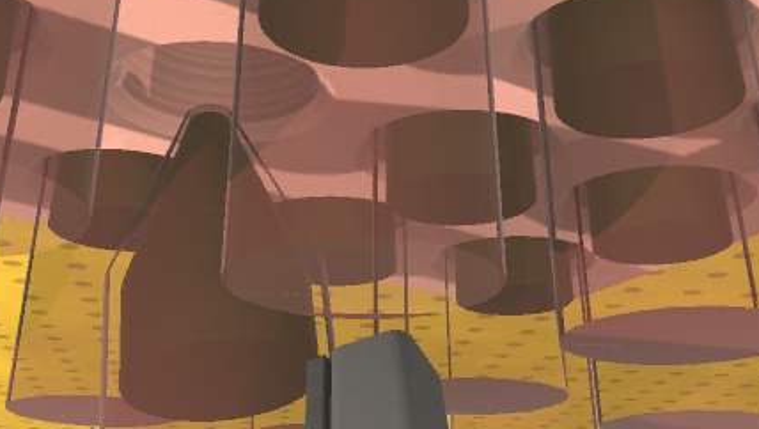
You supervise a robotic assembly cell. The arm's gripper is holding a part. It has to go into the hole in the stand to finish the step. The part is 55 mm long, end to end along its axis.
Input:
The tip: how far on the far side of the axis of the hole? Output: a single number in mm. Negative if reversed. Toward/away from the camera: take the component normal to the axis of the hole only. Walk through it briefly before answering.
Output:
Tip at [209, 118], hole at [218, 97]
Gap along the axis ≈ 3.6 mm
Pushed straight in, it lands at [211, 90]
Its miss has a component of 6.2 px towards the camera
Scale that way ≈ 3.67 px/mm
Offset = 6.2 / 3.67 = 1.7 mm
So: -1.7
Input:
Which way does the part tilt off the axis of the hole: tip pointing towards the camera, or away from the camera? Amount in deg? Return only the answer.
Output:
away, 12 degrees
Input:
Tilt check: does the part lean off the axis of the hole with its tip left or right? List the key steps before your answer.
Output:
Tip at [209, 118]
30 mm back along its center line: [220, 369]
If it were straight, that would be at [186, 389]
The difference has a component of 31.3 px right
At about 10.14 px/mm, that's 31.3 / 10.14 = 3.1 mm
Its rear end leans asin(3.1 / 30) = 6° that way, so its tip points left
So: left
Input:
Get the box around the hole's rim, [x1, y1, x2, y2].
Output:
[116, 49, 319, 137]
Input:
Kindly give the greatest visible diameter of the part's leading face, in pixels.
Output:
49 px
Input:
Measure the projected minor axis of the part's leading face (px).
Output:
29 px
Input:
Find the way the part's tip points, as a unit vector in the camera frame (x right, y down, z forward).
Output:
[-0.11, -0.74, 0.66]
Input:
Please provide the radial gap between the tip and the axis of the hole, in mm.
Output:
1.9 mm
